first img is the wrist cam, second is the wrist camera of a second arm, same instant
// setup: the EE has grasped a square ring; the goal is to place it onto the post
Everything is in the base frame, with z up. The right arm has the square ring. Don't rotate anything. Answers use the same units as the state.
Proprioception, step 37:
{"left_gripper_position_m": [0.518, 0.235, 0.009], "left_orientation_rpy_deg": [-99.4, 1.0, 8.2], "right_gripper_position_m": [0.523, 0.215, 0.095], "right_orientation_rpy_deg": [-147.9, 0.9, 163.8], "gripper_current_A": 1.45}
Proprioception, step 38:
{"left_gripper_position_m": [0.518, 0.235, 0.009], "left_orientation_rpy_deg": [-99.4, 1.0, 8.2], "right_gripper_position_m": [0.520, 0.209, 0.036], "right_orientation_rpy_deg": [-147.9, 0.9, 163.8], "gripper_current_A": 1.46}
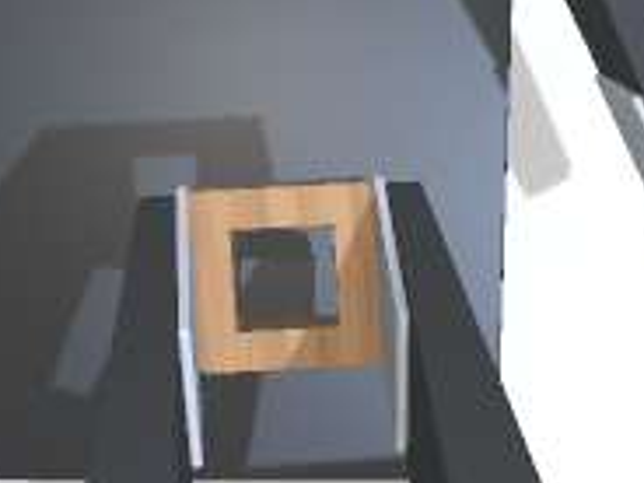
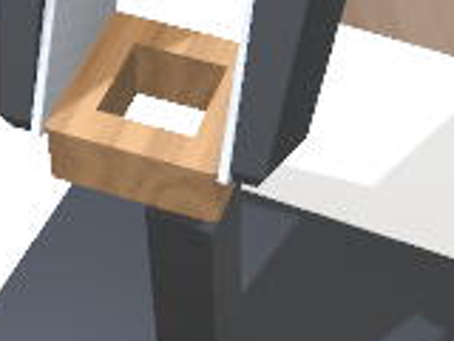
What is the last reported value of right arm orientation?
[-147.9, 0.9, 163.8]
